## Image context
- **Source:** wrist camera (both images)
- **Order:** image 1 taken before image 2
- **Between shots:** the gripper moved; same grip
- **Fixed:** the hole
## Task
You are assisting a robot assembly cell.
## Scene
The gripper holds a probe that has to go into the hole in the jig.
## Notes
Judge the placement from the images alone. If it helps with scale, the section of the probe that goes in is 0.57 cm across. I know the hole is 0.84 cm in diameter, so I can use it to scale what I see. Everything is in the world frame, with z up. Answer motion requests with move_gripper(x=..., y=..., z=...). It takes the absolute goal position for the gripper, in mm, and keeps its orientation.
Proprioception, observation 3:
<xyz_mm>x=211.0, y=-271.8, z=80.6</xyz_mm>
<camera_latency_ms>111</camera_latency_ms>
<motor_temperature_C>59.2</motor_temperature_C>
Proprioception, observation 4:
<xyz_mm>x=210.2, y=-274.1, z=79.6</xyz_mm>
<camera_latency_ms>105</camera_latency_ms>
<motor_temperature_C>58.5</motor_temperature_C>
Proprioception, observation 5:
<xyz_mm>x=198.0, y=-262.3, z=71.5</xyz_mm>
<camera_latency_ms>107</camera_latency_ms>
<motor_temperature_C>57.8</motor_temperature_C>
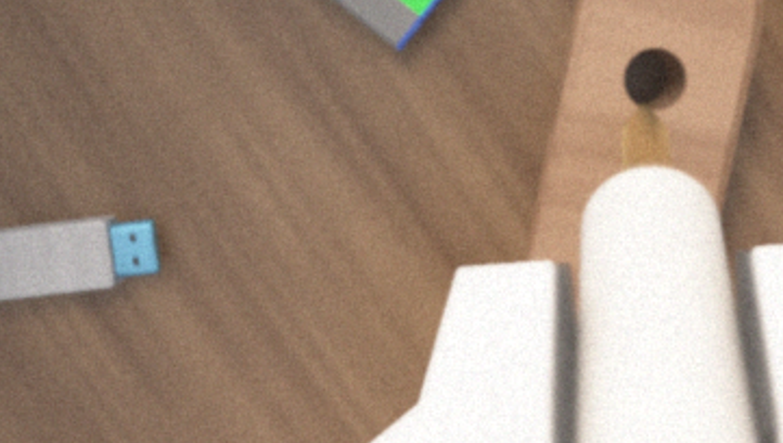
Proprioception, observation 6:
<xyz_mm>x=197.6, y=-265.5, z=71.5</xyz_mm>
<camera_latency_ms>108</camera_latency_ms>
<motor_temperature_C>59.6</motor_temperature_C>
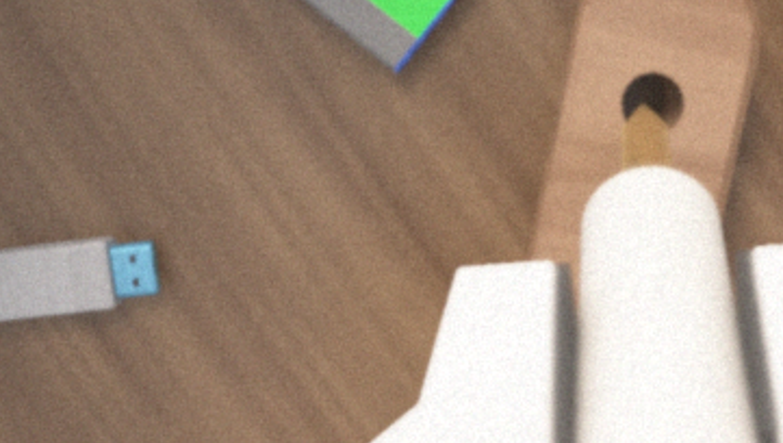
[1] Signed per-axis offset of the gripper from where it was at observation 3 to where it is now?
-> x=-13.4, y=6.3, z=-9.1
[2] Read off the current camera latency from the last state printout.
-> 108 ms
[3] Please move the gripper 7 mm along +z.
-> move_gripper(x=197.6, y=-265.5, z=78.5)
